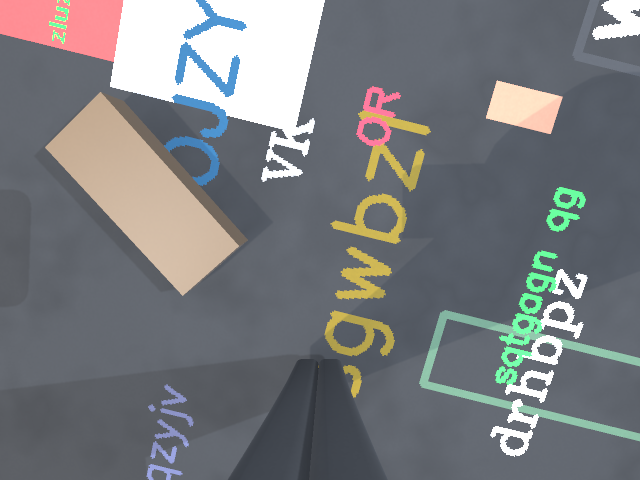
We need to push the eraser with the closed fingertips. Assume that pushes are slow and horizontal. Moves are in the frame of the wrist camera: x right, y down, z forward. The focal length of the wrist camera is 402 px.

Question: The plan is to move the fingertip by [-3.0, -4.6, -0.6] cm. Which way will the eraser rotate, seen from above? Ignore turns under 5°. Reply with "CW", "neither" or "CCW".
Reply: CCW
